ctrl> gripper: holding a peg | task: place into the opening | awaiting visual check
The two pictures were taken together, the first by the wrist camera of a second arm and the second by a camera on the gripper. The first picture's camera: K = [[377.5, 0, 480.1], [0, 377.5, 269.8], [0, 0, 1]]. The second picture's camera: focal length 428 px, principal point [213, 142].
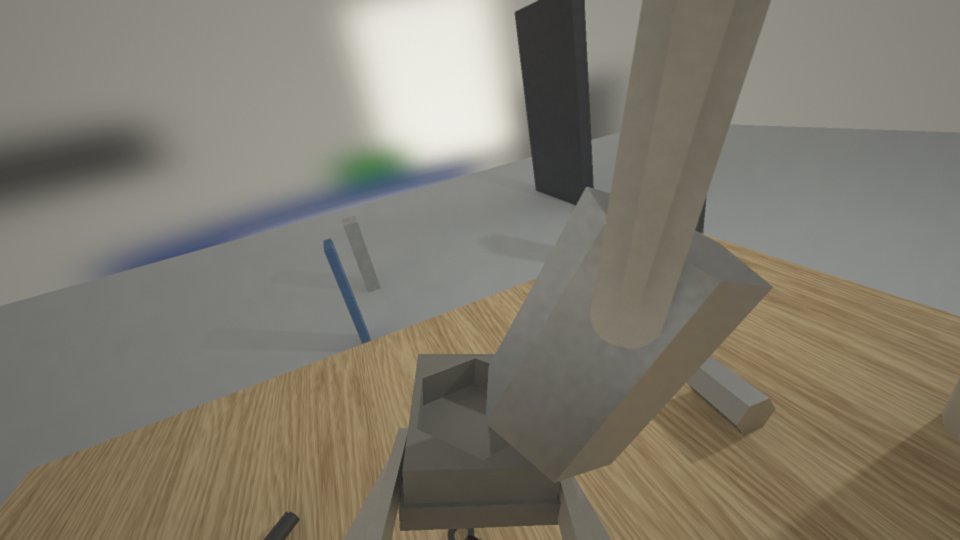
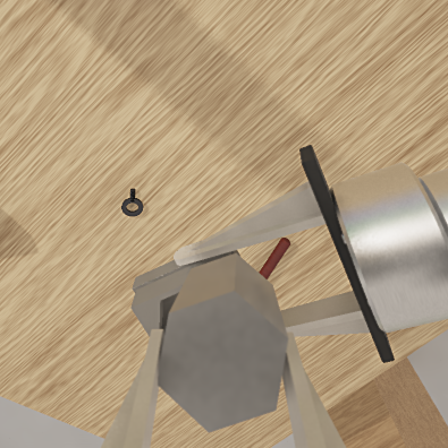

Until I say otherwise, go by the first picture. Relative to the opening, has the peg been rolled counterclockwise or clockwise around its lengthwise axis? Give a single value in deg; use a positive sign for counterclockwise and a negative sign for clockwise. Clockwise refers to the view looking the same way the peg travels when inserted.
-7
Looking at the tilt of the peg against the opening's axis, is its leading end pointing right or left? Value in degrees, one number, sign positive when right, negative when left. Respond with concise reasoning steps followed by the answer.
Leading end at [546, 411]
20 mm back along its center line: [582, 359]
If it were straight, that would be at [555, 351]
The difference has a component of 27.5 px right
At about 4.14 px/mm, that's 27.5 / 4.14 = 6.6 mm
Its tail end leans asin(6.6 / 20) = 19° that way, so its leading end points left
Final answer: -19
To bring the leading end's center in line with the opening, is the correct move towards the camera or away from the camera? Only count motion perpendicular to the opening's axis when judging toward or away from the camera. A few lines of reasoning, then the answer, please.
The first picture: leading end at [546, 411], opening at [478, 400]
The second picture: leading end at [227, 300], opening at [201, 323]
Let g be the gap along the axis, d the offset away from the first picture's camera, and s the offset to the right in the first picture
s ≈ 20.3 mm
In the first picture it looks -1.7 mm out along the axis: 0.72 g + 0.69 d - 0.07 s = -1.7
In the second picture it looks 10.3 mm across the axis (right is positive): -0.96 d - 0.3 s = 10.3
Solving: g = 16.0 mm, d = -17.1 mm
Final answer: Away
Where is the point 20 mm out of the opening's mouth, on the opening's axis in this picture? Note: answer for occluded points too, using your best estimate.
[481, 352]
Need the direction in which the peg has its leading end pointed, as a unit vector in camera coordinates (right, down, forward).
[-0.37, 0.81, 0.46]
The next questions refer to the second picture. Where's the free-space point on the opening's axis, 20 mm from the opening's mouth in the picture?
[200, 355]
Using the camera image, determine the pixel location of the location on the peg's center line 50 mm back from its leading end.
[222, 351]
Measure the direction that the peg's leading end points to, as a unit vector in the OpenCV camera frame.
[0.06, 0.07, 1.00]
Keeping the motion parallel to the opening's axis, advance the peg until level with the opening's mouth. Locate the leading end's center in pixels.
[226, 278]
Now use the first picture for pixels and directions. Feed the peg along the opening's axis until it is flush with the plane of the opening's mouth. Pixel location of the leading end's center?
[539, 453]
